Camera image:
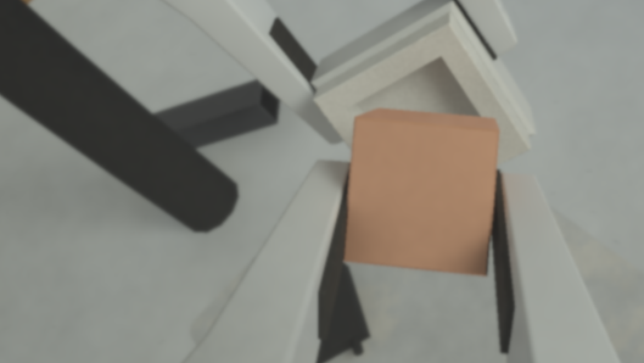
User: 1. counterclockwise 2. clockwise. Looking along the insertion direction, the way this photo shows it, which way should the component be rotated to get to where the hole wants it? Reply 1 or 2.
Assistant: 1
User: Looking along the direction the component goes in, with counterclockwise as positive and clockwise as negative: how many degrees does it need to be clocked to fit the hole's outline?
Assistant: 35°
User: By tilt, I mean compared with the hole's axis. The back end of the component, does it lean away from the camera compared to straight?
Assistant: No
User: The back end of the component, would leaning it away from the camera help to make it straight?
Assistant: Yes
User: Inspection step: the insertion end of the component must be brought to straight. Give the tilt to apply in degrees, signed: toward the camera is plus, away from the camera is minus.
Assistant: 24°
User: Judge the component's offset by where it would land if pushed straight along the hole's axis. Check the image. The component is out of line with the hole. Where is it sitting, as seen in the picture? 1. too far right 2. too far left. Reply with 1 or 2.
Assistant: 1
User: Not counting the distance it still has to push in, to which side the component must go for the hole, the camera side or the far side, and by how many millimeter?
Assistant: To the far side, 3 mm.
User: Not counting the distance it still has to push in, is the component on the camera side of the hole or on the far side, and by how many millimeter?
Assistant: On the camera side, 3 mm.
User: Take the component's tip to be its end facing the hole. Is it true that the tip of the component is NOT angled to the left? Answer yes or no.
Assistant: yes
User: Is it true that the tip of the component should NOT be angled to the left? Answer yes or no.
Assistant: no
